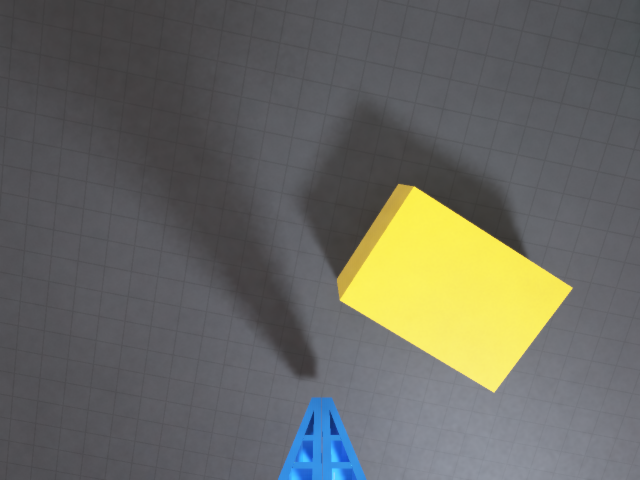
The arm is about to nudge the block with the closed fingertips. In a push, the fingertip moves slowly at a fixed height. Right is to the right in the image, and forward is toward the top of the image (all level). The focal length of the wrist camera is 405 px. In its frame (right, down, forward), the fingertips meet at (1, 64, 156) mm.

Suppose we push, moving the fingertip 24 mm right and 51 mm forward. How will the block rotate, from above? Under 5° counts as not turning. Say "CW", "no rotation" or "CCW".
CW

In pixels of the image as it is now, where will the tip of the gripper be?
(388, 279)

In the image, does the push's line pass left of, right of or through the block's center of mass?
Left of it

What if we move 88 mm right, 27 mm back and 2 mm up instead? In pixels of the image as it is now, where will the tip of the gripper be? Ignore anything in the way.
(546, 475)
